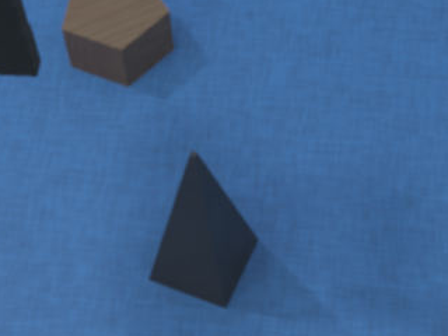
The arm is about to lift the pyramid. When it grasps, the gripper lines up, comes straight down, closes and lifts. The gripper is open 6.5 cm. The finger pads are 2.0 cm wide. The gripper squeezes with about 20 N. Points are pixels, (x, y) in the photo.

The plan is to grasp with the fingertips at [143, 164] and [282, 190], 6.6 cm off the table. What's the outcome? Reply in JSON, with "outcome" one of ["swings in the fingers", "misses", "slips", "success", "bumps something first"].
{"outcome": "success"}
